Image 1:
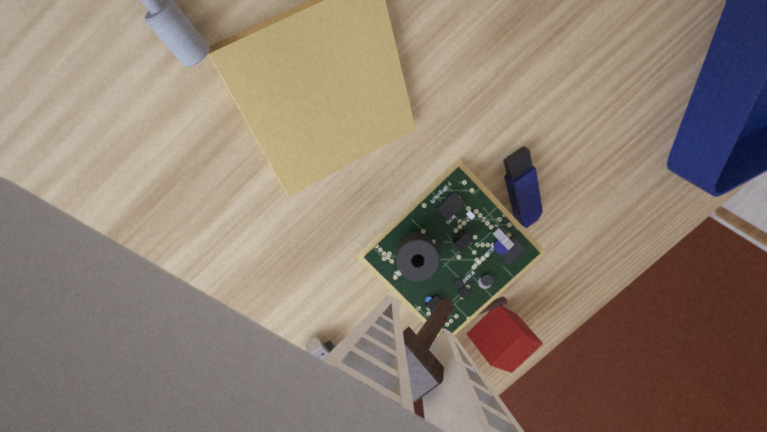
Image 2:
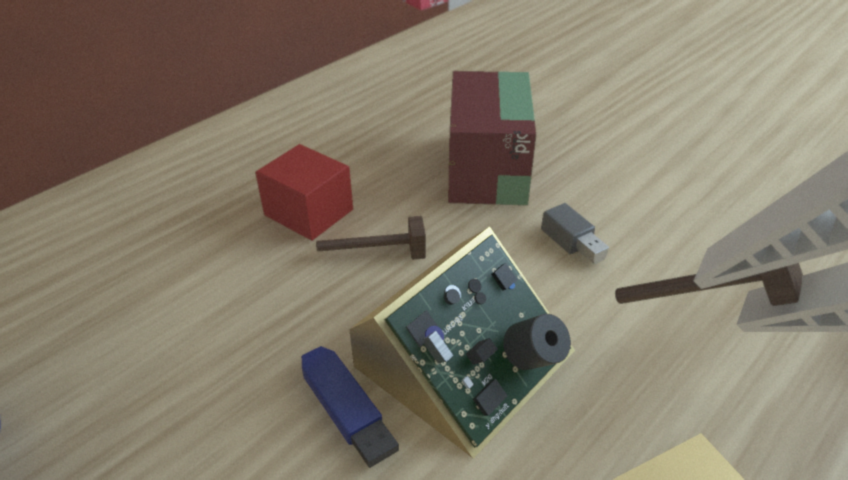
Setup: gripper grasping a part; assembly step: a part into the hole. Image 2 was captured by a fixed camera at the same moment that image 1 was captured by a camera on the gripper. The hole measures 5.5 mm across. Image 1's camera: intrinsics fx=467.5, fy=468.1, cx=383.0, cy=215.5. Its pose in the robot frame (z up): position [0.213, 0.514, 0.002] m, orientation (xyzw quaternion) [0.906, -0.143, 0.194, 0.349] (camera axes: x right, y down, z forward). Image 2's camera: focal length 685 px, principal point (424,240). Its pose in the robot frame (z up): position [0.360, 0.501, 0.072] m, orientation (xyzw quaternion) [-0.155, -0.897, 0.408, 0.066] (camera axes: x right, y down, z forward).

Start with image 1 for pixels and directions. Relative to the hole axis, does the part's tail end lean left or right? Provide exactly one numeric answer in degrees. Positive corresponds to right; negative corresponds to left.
-19.6
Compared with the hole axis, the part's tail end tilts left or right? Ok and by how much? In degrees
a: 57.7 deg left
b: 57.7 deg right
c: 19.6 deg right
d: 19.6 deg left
d
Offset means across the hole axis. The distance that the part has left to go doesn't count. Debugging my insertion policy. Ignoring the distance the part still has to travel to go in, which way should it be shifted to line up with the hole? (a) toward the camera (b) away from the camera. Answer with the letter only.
a
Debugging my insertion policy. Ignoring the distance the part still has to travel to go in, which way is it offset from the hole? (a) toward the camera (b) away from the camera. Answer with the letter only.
b
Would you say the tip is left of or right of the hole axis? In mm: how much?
4.6 mm right
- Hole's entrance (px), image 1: (418,260)
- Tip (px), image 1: (446,305)
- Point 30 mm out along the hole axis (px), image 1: (424,282)
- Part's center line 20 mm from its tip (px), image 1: (431,328)
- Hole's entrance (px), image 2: (551,338)
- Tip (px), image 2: (618,296)
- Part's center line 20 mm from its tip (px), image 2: (683,284)
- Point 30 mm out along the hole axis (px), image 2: (611,321)
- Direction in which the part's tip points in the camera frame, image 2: [-0.75, 0.21, 0.62]
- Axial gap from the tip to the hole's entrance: 40.2 mm
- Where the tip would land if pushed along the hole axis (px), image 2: (536,322)
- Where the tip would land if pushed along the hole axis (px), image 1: (433,271)
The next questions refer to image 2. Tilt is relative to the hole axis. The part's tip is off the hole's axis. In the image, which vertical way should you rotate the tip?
Down
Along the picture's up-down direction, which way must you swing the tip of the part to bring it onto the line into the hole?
Downward
